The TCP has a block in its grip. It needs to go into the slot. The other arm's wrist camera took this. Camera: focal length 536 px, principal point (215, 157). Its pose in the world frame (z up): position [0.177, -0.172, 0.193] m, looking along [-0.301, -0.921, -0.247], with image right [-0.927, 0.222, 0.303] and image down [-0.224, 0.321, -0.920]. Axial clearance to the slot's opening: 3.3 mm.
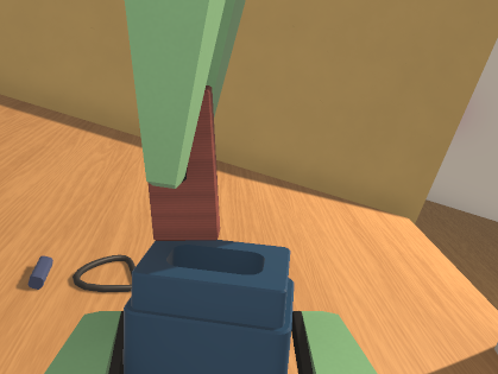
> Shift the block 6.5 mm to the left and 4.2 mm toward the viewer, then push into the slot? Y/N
No. That move goes the wrong way. Swing the block's rear end 6° to the right and 4° away from the viewer, pivoting on its tip. Twist it 3° clockwise, as seen from its rear end. Shift the block 6.5 mm to the right and 4.2 mm toward the viewer. Then slide it straight in.

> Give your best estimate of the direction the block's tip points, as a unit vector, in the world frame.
[-0.35, 0.05, -0.93]

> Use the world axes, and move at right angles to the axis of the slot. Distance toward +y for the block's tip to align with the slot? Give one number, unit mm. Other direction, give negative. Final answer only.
5.5

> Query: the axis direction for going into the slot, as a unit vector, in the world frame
[-0.24, 0.09, -0.97]

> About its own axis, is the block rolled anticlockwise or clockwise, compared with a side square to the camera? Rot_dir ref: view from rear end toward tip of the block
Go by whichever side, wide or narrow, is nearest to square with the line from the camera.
Clockwise

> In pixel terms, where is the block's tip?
(187, 235)

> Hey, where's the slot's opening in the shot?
(216, 259)

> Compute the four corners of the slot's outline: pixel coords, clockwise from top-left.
(176, 243), (266, 253), (261, 276), (162, 265)

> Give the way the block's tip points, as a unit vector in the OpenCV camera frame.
[0.06, 0.96, 0.29]

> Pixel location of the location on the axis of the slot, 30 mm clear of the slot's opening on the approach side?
(223, 120)

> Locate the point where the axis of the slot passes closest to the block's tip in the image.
(217, 244)

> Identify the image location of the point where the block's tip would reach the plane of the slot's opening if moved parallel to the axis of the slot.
(186, 249)
